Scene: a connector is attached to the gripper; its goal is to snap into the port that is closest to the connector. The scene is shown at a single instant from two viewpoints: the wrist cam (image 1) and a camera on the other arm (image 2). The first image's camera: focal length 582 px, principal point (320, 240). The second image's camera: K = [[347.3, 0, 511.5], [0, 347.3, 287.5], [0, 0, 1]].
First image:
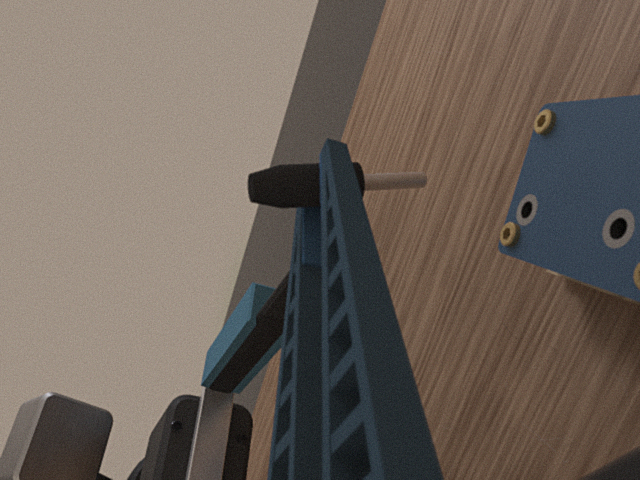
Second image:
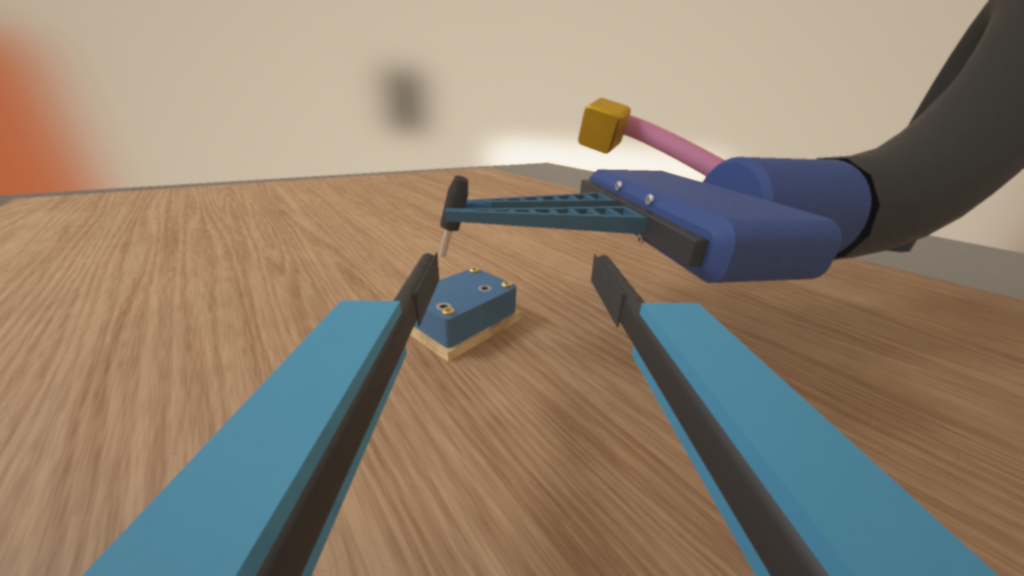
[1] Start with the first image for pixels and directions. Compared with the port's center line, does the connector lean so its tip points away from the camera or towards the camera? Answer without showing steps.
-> away
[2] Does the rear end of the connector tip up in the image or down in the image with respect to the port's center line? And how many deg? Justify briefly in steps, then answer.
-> Tip at (424, 179)
30 mm back along its center line: (308, 185)
If it were straight, that would be at (310, 146)
The difference has a component of 37.4 px down in the image
At about 4.35 px/mm, that's 37.4 / 4.35 = 8.6 mm
Its rear end leans asin(8.6 / 30) = 17° that way, so its tip points up in the image
So: 17° down
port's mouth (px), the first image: (526, 209)
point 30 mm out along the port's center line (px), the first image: (425, 180)
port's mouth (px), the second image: (443, 306)
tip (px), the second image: (442, 256)
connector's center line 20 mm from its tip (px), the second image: (450, 222)
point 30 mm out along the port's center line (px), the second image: (441, 257)
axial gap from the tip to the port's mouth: 30.6 mm
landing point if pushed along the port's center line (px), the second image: (444, 305)
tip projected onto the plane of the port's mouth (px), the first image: (528, 209)
